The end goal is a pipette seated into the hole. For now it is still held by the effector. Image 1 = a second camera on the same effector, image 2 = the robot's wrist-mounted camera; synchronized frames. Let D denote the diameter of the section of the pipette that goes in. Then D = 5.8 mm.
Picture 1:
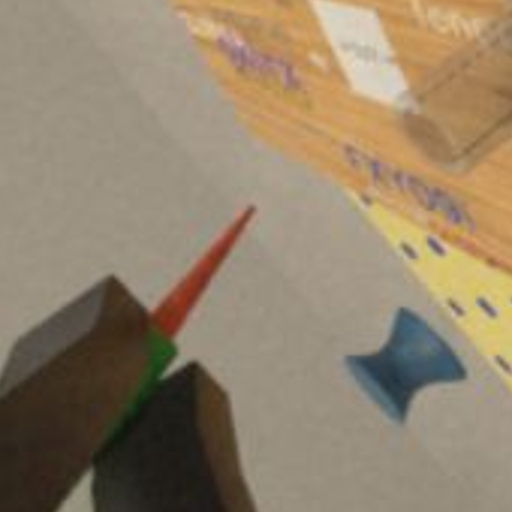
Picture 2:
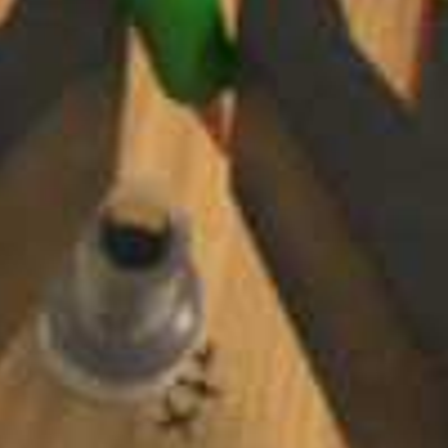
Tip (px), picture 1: (253, 206)
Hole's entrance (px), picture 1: (428, 137)
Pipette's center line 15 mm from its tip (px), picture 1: (199, 277)
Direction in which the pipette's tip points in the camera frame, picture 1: [0.61, -0.79, 0.00]
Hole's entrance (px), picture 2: (135, 232)
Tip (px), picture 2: (225, 153)
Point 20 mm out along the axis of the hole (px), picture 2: (145, 183)
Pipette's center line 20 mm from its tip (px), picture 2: (204, 93)
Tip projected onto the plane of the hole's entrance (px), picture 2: (199, 234)
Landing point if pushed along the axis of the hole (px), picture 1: (399, 91)
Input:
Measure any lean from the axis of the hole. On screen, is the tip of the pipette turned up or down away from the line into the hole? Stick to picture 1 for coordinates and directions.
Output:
up
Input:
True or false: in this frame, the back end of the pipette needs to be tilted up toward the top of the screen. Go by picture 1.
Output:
True
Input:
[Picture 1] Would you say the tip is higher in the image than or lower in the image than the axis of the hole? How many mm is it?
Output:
9.2 mm higher
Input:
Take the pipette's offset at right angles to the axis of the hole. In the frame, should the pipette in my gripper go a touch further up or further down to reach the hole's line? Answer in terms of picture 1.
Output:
down
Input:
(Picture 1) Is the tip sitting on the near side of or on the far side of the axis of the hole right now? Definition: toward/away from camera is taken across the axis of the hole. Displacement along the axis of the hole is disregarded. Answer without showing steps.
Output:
Near side
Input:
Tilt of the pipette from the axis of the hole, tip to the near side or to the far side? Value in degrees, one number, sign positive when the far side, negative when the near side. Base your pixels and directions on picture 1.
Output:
-5
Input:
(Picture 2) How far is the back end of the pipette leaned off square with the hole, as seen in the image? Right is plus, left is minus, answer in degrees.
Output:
-14°
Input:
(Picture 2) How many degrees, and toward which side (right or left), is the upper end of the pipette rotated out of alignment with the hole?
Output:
14° to the left
